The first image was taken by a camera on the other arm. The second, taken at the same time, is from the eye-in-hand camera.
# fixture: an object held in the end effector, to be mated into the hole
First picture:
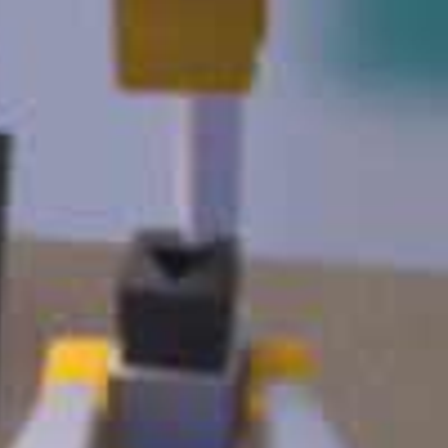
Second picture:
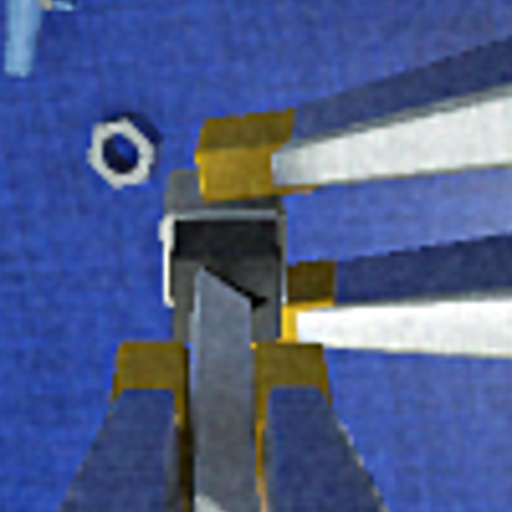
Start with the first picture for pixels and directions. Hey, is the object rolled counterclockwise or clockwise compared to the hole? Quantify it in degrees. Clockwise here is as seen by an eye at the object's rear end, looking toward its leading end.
Clockwise, 8°
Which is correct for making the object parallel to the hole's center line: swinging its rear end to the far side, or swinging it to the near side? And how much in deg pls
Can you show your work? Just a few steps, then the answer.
Leading end at (202, 232)
10 mm back along its center line: (202, 166)
If it were straight, that would be at (202, 166)
The difference has a component of 0.0 px to the far side
At about 3.32 px/mm, that's 0.0 / 3.32 = 0.0 mm
Its rear end leans asin(0.0 / 10) = 0° that way
=> 0°
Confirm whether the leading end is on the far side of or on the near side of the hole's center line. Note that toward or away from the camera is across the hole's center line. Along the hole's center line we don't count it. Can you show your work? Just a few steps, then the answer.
The first picture: leading end at (202, 232), hole at (179, 258)
The second picture: leading end at (213, 295), hole at (225, 301)
Let g be the gap along the axis, d the offset away from the first picture's camera, and s the offset to the right in the first picture
s ≈ 3.2 mm
In the first picture it looks 3.5 mm out along the axis: 0.86 g + 0.51 d - 0.01 s = 3.5
In the second picture it looks -1.8 mm across the axis (right is positive): -0.99 d - 0.14 s = -1.8
Solving: g = 3.3 mm, d = 1.4 mm
=> Far side
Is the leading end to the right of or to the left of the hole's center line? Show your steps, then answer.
Leading end at (202, 232), hole at (179, 258)
Gap along the axis ≈ 3.3 mm
Pushed straight in, it lands at (202, 253)
Its miss has a component of 23.1 px right
Scale that way ≈ 7.33 px/mm
Offset = 23.1 / 7.33 = 3.2 mm
=> Right
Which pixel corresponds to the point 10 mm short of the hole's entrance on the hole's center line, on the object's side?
(178, 193)
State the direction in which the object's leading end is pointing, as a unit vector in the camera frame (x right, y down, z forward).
[0.01, 0.91, 0.41]
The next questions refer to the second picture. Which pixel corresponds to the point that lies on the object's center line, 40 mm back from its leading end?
(213, 452)
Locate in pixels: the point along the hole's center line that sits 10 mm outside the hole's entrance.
(226, 335)
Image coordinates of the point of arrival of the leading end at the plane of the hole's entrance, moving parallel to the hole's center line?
(213, 284)
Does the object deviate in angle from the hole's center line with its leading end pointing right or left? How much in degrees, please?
0°
